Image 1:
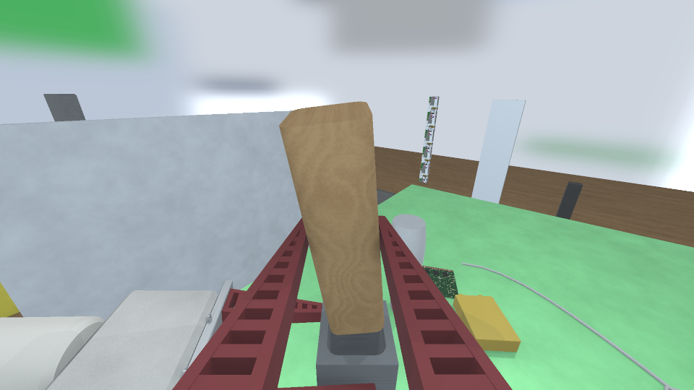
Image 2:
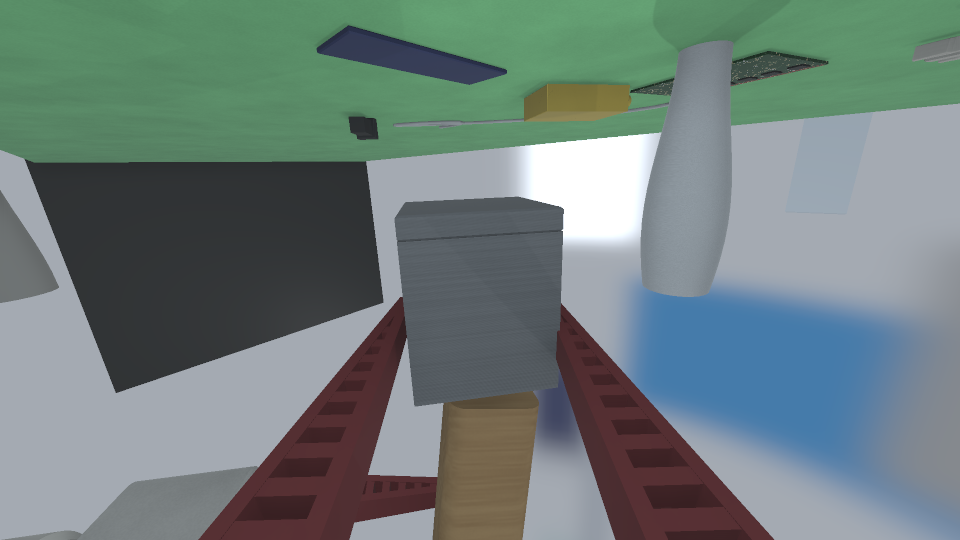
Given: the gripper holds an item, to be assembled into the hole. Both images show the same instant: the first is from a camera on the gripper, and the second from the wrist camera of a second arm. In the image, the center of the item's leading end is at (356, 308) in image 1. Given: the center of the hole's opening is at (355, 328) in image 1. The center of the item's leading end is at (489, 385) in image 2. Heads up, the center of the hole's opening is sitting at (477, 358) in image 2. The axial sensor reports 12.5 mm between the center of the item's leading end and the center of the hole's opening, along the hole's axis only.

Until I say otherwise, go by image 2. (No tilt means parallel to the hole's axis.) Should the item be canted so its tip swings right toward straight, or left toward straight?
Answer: Left
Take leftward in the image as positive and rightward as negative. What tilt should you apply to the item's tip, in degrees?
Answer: 7.3°
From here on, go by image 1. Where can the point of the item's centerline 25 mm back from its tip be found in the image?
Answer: (352, 281)
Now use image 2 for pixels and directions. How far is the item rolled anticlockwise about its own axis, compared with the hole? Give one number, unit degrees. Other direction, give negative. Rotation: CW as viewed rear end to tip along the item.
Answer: 0.0
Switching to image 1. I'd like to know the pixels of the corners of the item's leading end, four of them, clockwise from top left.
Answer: (331, 288), (378, 284), (385, 331), (329, 335)
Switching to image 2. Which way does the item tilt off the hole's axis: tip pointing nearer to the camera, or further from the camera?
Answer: further
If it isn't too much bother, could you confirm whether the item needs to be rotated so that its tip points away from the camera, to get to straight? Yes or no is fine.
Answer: No
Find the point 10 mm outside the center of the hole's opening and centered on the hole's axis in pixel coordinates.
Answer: (478, 381)
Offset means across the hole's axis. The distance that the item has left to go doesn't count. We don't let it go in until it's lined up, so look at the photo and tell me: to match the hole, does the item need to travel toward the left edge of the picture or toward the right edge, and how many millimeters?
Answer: Toward the left edge, 4 mm
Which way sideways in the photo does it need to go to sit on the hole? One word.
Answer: left
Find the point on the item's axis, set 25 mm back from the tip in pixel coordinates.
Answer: (483, 444)
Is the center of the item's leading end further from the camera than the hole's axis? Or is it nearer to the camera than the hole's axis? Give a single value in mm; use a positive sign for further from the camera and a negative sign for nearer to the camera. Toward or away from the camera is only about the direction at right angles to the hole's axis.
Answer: 1
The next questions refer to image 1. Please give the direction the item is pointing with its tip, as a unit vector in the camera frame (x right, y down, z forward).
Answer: [0.11, 0.86, 0.50]
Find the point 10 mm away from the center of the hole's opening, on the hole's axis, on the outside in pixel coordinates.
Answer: (356, 316)
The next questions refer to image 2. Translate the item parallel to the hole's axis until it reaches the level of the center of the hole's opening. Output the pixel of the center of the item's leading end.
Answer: (488, 357)
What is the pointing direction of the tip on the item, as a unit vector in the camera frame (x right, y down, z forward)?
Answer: [0.09, -0.99, -0.14]
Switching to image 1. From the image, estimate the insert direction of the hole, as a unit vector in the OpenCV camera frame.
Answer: [-0.01, 0.93, 0.37]
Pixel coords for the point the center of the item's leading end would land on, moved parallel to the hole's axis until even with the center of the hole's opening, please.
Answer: (355, 322)
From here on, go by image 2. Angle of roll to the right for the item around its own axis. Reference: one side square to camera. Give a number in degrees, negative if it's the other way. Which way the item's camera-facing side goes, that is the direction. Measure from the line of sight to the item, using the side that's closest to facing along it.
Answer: 13.6
